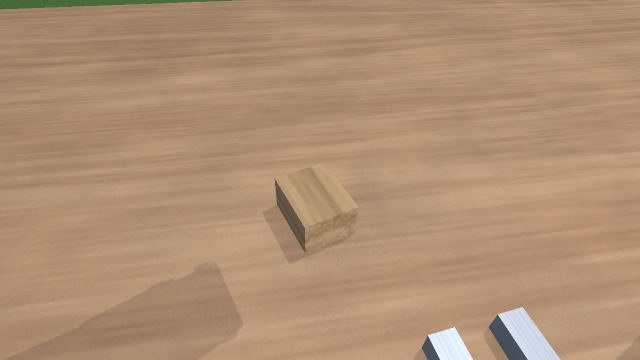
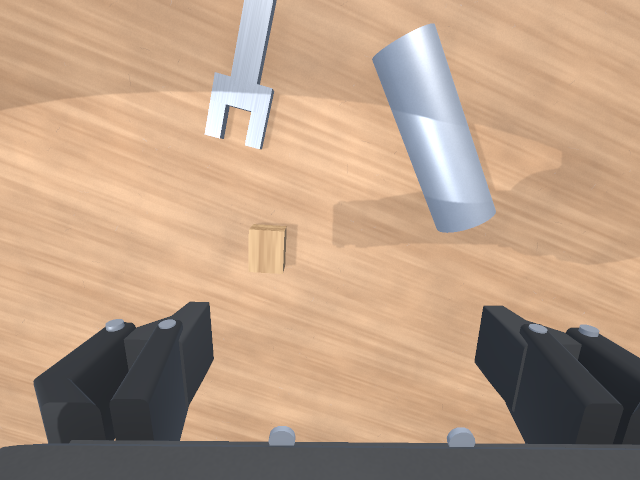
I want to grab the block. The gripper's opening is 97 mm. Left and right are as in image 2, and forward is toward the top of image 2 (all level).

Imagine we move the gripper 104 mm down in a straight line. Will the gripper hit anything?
No.
